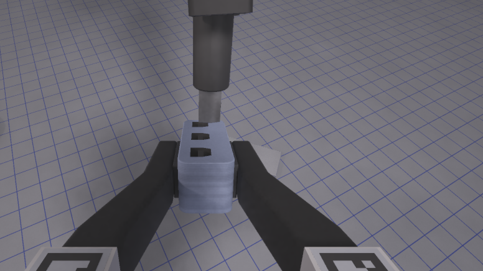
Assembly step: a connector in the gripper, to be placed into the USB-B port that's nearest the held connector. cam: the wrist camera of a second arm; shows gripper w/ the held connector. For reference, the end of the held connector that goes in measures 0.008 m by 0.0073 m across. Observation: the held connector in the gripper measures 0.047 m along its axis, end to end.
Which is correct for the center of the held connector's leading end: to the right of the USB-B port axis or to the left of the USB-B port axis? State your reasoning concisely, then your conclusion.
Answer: Tip at (209, 118), USB-B port at (200, 152)
Gap along the axis ≈ 14.1 mm
Pushed straight in, it lands at (209, 154)
Its miss has a component of 8.6 px right
Scale that way ≈ 2.65 px/mm
Offset = 8.6 / 2.65 = 3.2 mm
=> right
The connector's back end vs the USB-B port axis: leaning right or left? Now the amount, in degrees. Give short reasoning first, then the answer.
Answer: Tip at (209, 118)
30 mm back along its center line: (212, 28)
If it were straight, that would be at (211, 27)
The difference has a component of 1.4 px right
At about 3.25 px/mm, that's 1.4 / 3.25 = 0.4 mm
Its back end leans asin(0.4 / 30) = 1° that way, so its tip points left
=> 1 degree right
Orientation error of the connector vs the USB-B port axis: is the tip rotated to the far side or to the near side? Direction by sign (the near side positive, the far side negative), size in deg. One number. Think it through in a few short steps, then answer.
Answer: If it were straight, the connector would be seen about 73° from end-on
It's seen about 64° from end-on
Its back end leans 73 - 64 = 9° to the near side, so its tip points to the far side
=> -9
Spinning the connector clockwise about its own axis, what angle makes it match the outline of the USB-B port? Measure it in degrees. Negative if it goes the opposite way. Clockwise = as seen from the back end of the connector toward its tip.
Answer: -6
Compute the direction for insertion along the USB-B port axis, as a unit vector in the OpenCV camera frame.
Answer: [0.00, 0.93, 0.36]
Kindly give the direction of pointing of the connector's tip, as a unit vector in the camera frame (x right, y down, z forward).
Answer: [-0.01, 0.87, 0.50]
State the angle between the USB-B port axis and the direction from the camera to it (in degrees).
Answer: 66
